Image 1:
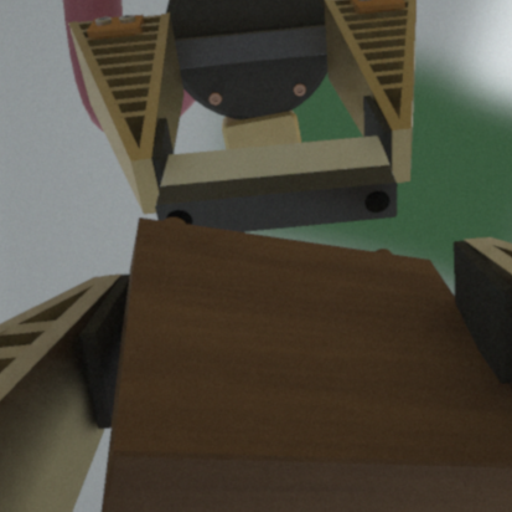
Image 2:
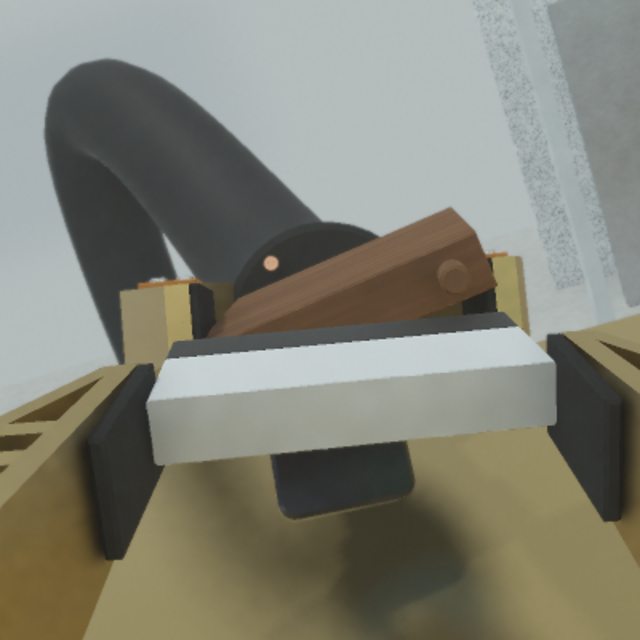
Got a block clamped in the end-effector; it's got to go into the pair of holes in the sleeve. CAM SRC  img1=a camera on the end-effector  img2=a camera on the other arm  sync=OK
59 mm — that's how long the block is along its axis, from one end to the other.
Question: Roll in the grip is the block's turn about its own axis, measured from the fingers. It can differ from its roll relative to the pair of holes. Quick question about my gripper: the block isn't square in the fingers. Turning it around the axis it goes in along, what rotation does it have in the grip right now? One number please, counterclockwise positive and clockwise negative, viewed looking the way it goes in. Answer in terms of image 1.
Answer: -20°
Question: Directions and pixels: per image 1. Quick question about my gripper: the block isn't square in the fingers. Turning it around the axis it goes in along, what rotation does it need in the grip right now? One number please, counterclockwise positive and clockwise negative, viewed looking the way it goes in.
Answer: 20°
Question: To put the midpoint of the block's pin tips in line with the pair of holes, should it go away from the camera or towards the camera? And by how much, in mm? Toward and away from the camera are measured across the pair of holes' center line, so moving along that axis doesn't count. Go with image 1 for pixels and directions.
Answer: 0.0 mm
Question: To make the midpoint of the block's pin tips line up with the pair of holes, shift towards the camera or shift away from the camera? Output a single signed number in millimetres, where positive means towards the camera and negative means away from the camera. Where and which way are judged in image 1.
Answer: 0.0
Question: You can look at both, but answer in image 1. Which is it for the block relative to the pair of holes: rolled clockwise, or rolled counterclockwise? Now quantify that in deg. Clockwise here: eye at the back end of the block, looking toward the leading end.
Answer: 20° clockwise
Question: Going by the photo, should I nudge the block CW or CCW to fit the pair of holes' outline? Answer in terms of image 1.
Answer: Nudge it 20° CCW.
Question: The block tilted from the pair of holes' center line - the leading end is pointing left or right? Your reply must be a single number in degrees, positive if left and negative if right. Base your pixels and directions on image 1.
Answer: 7
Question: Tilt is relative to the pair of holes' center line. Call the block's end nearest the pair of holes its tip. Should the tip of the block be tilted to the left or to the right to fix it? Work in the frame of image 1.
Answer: The tip should be tilted to the right.
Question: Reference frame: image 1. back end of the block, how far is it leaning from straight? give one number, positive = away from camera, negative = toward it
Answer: -4°
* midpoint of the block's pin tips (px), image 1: (282, 243)
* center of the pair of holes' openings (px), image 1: (279, 211)
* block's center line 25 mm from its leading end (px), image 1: (305, 320)
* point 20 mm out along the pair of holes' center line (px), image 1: (282, 266)
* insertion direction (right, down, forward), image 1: [-0.10, -0.52, 0.85]
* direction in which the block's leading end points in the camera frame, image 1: [-0.21, -0.46, 0.86]
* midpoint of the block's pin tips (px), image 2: (339, 330)
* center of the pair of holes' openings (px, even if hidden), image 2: (343, 353)
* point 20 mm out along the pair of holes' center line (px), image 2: (335, 318)
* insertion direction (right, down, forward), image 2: [0.09, 0.24, -0.97]
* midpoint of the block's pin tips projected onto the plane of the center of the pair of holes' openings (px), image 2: (344, 353)
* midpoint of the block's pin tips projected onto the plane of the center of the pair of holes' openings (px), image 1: (280, 211)
